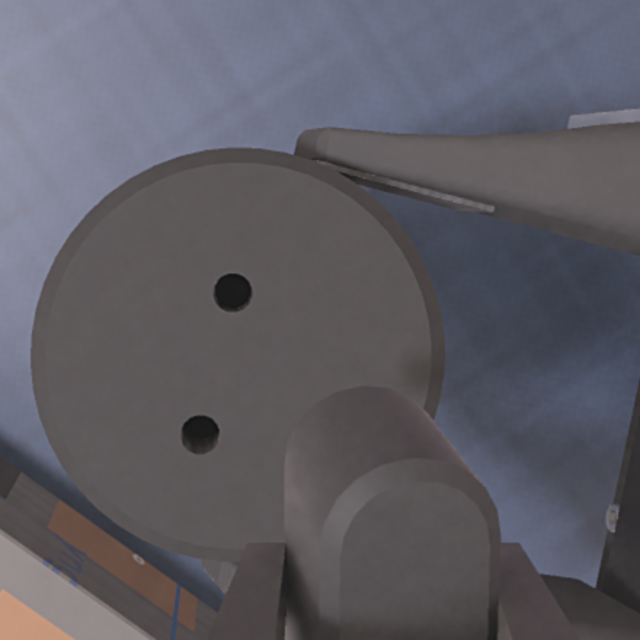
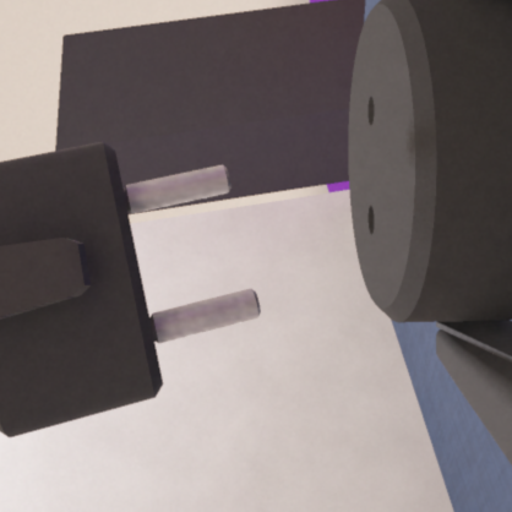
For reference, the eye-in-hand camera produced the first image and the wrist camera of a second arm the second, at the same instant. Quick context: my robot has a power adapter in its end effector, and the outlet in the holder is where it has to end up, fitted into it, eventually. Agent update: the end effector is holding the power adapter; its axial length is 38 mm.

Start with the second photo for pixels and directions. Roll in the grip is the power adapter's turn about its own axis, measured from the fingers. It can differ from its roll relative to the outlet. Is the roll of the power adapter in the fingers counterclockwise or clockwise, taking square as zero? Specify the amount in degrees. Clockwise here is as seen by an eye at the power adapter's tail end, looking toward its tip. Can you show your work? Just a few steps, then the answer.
Across its tip, its midline runs from [224, 165] to [260, 316]
Square in the fingers, that would run from [224, 165] to [260, 316]
So it's rolled about 0°
Answer: 0°

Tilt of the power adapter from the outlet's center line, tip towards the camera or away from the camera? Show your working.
If it were straight, the power adapter would be seen about 89° from end-on
It's seen about 81° from end-on
Its tail end leans 89 - 81 = 8° towards the camera, so its tip points away from the camera
Answer: Away

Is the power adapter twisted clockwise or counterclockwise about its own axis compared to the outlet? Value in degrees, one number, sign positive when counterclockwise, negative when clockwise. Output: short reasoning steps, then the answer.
Across its tip, its midline runs from [224, 165] to [260, 316]
Matched to the outlet, that would run from [227, 163] to [257, 314]
So it's rolled about 14° counterclockwise
Answer: +14

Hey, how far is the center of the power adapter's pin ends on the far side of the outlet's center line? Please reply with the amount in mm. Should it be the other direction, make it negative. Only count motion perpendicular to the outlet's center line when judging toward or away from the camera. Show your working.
Tip at [242, 239], outlet at [371, 165]
Gap along the axis ≈ 22.9 mm
Pushed straight in, it lands at [393, 237]
Its miss has a component of 20.3 px towards the camera
Scale that way ≈ 1.37 px/mm
Offset = 20.3 / 1.37 = 14.8 mm
Answer: -14.8
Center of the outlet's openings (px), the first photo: [216, 363]
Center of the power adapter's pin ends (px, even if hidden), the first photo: [330, 496]
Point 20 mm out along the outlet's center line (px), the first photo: [213, 377]
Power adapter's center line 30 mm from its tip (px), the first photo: [392, 627]
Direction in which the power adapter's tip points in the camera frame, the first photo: [-0.19, -0.19, 0.96]
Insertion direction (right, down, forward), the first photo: [-0.08, 0.03, 1.00]
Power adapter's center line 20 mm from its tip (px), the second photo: [108, 270]
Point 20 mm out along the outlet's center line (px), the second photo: [256, 166]
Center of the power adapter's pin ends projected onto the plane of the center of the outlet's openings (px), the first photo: [317, 464]

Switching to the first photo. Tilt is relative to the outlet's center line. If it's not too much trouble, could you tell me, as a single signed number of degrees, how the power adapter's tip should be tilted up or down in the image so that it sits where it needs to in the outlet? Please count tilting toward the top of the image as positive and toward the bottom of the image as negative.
-13°
